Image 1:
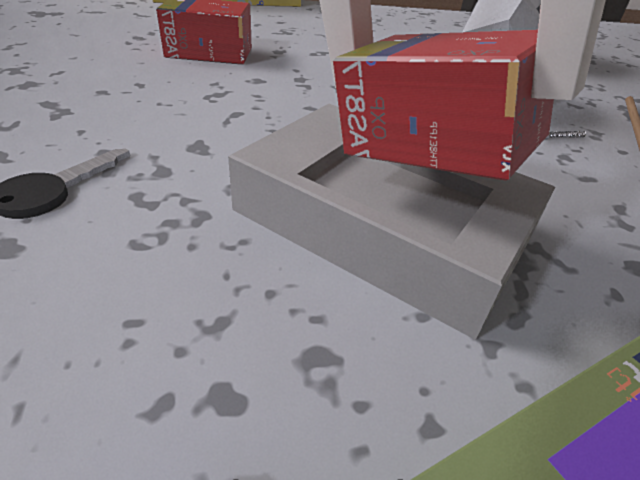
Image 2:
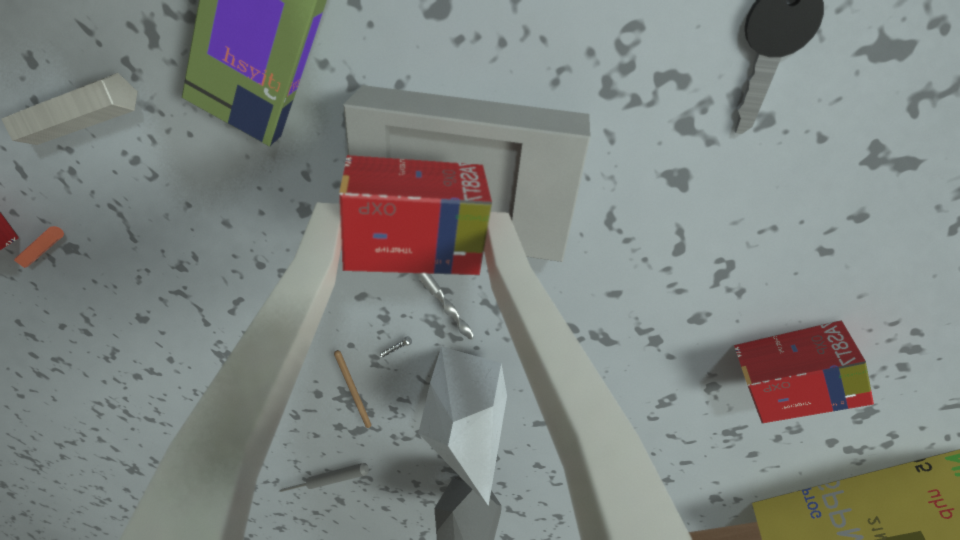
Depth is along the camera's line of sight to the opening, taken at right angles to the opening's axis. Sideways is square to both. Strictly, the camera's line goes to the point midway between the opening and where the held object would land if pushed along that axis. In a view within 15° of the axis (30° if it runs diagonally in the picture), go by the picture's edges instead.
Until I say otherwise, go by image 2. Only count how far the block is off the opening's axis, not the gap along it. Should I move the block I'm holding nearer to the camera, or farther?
I should move it nearer.
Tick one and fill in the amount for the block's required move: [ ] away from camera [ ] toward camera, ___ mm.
Toward camera, 5 mm
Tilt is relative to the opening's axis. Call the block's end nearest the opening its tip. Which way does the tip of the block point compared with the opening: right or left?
Left
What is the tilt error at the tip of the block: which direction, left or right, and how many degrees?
Left, 13.9°
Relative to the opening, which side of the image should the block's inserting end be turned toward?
Right
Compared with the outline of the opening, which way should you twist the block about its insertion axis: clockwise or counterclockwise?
Twist it counterclockwise.
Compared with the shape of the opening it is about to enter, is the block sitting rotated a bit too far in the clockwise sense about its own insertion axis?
Yes
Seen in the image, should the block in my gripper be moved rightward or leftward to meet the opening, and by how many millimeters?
Rightward, 9 mm
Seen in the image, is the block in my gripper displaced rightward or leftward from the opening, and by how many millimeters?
Leftward, 9 mm
